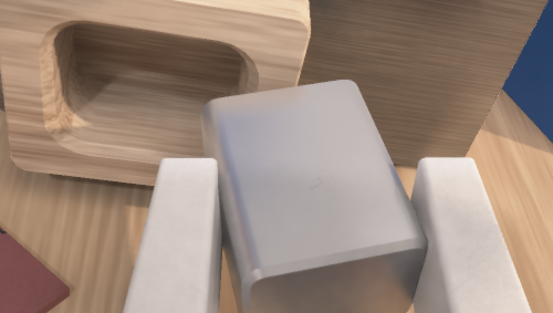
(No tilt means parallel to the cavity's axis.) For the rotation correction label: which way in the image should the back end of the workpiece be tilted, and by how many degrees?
Left, 13°
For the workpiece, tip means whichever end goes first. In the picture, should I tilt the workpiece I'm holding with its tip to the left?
No
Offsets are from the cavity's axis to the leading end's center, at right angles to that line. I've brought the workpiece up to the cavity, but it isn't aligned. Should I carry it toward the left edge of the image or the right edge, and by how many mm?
The left edge, 20.6 mm
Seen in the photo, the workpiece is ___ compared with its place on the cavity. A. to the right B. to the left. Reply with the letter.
A
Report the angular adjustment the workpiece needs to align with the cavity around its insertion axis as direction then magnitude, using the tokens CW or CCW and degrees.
CW 10
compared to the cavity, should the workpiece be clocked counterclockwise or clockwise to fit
clockwise
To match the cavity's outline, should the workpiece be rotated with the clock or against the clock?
with
